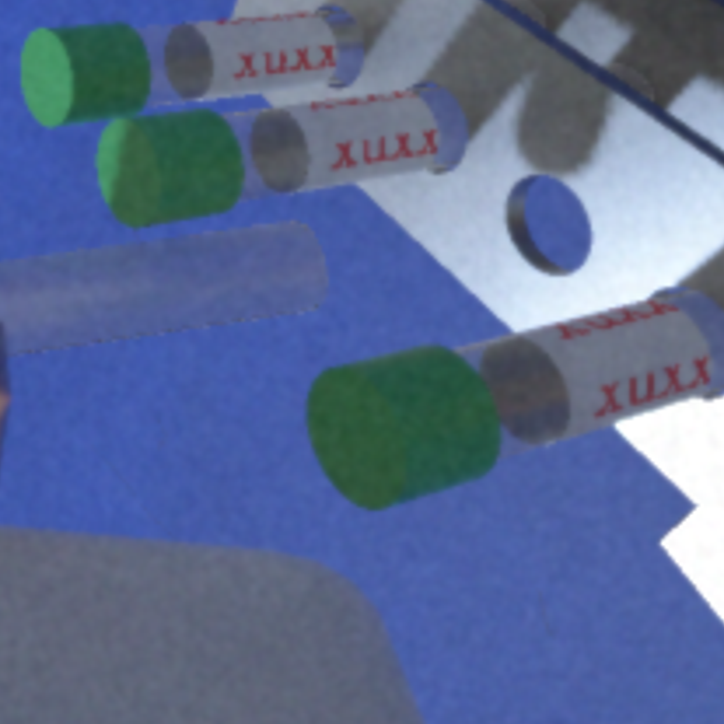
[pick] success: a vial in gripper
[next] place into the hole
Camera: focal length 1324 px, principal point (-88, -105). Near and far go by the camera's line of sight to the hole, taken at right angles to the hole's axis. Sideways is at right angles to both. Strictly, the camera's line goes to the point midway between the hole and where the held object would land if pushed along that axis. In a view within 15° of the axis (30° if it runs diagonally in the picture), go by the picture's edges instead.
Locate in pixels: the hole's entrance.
(547, 225)
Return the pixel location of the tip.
(309, 264)
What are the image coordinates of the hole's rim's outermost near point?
(588, 216)
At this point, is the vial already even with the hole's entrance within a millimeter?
no
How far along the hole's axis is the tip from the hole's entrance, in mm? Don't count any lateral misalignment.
25.1 mm
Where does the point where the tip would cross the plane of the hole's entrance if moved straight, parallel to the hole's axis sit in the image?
(467, 232)
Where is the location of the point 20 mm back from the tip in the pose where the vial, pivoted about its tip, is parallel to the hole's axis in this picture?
(166, 293)
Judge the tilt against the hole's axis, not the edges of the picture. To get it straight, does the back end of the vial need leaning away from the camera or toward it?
Toward the camera
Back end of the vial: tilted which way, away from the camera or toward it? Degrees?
Away from the camera, 18°
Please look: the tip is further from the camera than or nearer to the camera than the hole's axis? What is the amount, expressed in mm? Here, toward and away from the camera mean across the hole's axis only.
further, 11.7 mm
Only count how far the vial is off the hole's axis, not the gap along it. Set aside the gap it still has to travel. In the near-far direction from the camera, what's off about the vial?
It's too far from the camera.
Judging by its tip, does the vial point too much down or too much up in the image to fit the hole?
down
